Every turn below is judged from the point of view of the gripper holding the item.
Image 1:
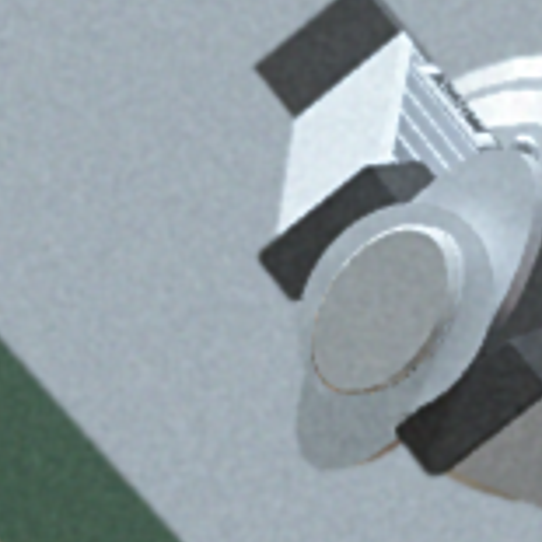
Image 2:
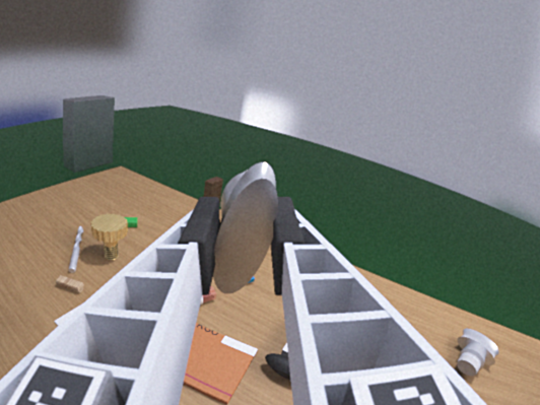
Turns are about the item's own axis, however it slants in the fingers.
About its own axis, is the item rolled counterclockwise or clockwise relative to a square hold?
Clockwise

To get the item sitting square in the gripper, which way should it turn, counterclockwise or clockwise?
Counterclockwise
